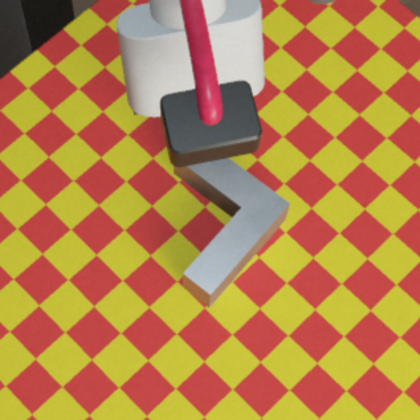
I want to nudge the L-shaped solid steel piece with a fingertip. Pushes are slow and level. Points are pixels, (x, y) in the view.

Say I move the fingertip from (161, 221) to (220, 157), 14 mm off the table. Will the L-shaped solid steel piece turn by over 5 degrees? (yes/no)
yes
